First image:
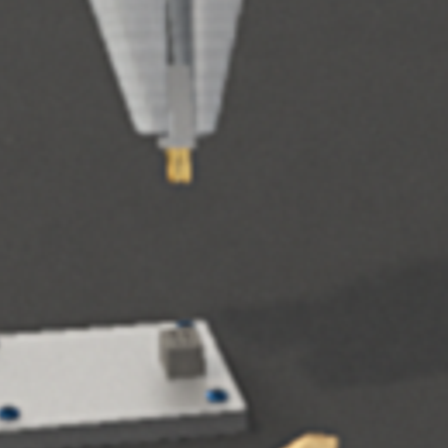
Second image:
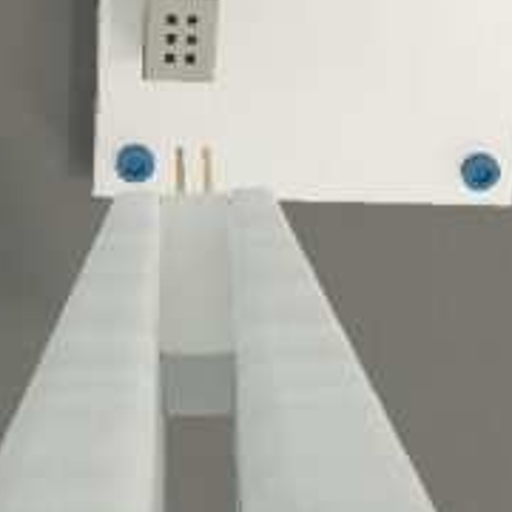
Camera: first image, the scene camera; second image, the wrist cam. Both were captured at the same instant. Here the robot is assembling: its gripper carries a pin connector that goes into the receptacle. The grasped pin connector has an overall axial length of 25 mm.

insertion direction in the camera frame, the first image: [-0.09, 0.86, 0.51]
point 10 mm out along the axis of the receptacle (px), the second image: [184, 68]
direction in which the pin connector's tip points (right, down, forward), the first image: [0.03, 0.98, 0.22]
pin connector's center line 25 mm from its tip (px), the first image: [171, 66]
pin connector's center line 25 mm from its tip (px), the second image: [198, 381]
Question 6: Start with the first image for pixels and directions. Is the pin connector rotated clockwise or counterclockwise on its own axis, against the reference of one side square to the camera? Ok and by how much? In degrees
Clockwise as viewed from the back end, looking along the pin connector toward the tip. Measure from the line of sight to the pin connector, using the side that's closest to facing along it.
Unclear from this view: probably between 5.0° counterclockwise and 65.0° counterclockwise. I'd look again from closer, or from another side.
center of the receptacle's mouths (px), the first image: [181, 336]
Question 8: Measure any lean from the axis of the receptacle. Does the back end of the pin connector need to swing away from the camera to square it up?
No
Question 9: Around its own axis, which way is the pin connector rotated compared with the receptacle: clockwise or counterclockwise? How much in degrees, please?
counterclockwise, 4.4°
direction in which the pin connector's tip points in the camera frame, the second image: [-0.03, -0.60, 0.80]
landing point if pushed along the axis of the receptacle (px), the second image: [179, 34]
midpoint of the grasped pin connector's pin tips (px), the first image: [179, 180]
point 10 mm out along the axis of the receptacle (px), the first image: [180, 297]
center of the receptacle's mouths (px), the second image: [181, 39]
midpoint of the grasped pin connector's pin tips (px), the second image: [193, 168]
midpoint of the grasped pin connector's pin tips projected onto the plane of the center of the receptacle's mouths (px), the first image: [183, 337]
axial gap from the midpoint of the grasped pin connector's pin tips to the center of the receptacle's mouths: 39 mm
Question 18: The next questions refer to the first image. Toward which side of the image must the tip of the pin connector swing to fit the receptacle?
Left
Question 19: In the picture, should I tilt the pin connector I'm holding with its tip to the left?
Yes
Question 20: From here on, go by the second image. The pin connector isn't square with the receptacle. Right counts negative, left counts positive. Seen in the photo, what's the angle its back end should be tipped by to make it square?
-3.5°
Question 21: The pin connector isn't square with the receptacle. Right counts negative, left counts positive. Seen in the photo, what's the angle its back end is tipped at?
3.5°
